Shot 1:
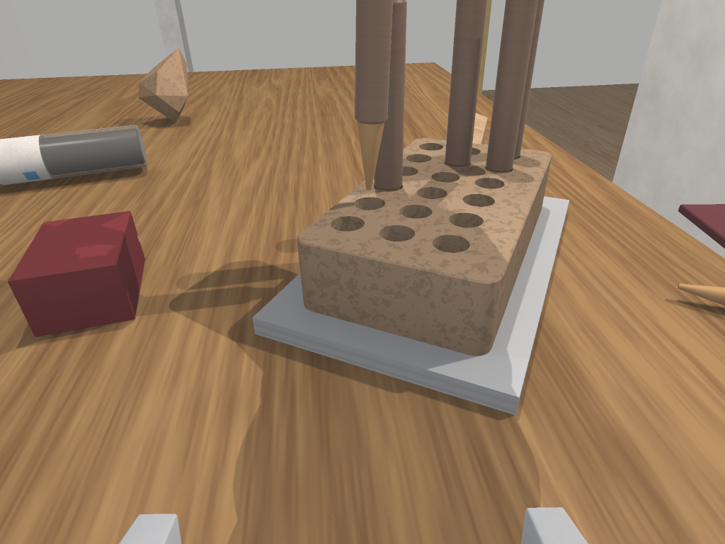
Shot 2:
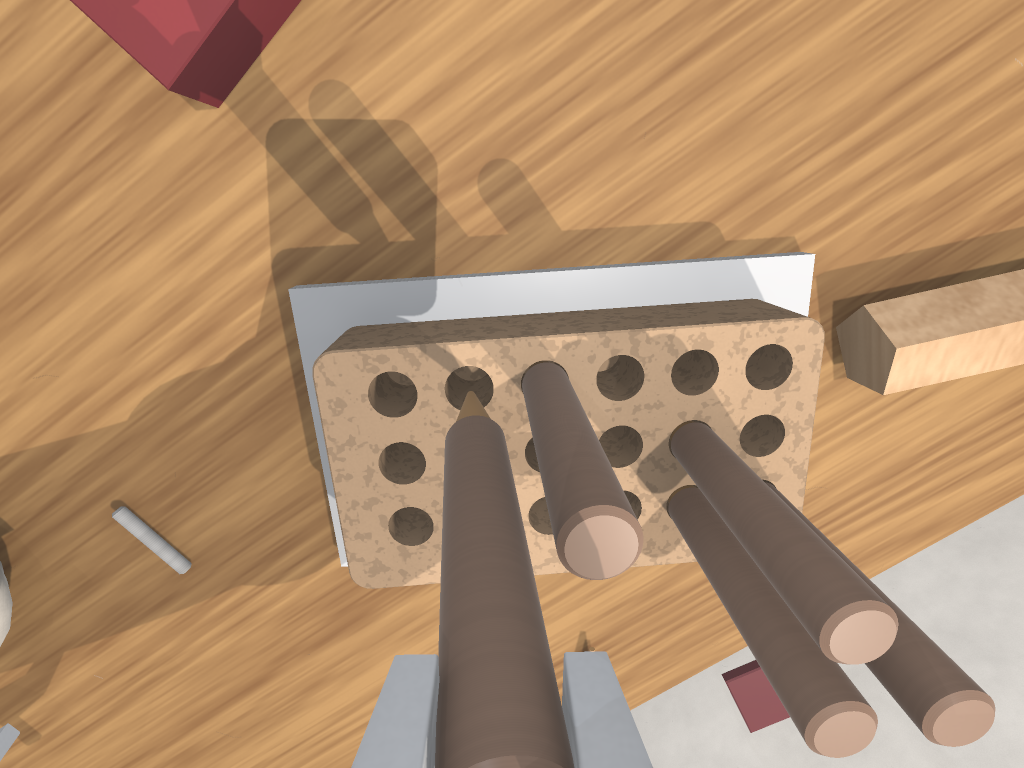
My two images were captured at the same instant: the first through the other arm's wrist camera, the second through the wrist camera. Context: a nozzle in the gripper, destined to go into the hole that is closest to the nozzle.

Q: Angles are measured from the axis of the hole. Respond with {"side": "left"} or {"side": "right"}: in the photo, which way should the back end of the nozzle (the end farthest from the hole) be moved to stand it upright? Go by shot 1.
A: {"side": "left"}

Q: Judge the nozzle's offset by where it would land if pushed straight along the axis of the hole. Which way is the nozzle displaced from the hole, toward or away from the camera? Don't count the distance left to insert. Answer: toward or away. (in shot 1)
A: away

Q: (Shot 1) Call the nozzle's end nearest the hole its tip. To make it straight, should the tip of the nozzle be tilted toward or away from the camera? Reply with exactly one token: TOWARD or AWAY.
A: AWAY

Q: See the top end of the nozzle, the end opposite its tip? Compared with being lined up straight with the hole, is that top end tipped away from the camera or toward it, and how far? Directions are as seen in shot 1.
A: Away from the camera, 2 degrees.

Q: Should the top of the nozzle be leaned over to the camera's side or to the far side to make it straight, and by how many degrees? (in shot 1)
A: To the camera's side, 2 degrees.
